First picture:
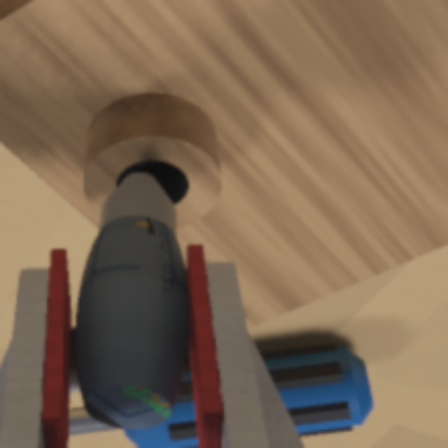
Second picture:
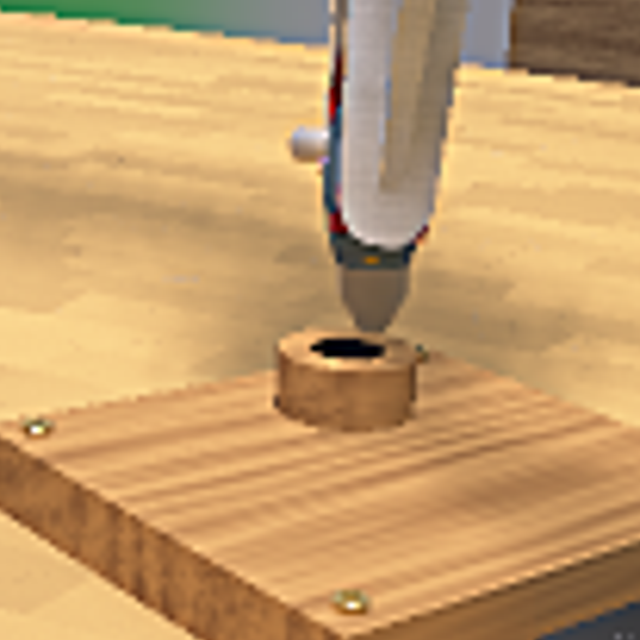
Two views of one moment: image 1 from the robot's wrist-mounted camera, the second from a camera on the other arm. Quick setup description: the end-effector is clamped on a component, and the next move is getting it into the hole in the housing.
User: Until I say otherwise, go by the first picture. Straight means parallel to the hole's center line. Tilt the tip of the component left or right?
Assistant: Left
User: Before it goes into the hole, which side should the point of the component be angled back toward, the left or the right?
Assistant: It should be angled back toward the left.
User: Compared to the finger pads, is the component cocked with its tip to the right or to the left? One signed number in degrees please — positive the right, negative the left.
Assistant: +5
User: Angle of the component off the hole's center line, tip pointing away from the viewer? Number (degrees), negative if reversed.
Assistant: -4
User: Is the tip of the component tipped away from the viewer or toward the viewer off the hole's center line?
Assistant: Toward
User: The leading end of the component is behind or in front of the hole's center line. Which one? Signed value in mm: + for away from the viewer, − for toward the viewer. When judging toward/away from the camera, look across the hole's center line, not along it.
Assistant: -3.7
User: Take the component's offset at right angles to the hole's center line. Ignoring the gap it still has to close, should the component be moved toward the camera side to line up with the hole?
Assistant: No
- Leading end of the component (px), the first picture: (140, 183)
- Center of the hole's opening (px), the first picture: (152, 186)
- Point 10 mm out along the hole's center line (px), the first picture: (153, 240)
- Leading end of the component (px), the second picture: (373, 328)
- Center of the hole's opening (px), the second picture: (348, 349)
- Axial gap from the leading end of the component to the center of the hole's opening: 2.8 mm
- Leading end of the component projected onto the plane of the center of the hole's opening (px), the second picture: (371, 346)
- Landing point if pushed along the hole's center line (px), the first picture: (140, 168)
